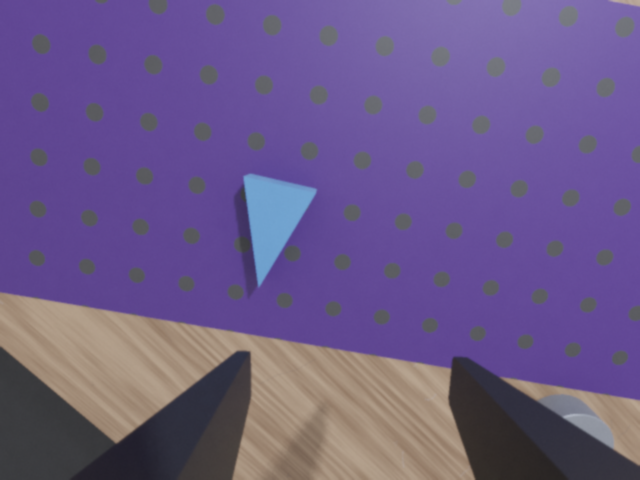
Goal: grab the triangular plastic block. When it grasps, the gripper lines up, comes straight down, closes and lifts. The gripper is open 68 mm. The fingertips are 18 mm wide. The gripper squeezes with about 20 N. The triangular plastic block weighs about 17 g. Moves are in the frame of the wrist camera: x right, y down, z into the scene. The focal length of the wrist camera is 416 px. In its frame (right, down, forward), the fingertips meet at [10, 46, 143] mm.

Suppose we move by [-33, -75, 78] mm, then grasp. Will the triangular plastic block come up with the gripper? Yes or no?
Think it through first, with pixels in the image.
Open fingertips: [213, 185] and [341, 188]
Their height above the table: 5 mm
Way in: clear.
The fingers overlap it by 13 mm from their tips.
Width at the pads: 35 mm
Once gripped, the pads press on it head-on.
Weight: about 17 g
Center of mass: [274, 217], 15 mm horizontally from the middle of where it's gripped
The pads can hold that.
Answer: Yes

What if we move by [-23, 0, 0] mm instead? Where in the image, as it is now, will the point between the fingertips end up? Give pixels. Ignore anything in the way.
[284, 375]

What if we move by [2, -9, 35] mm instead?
[350, 327]

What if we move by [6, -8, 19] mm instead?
[363, 338]

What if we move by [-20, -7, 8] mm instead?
[294, 350]
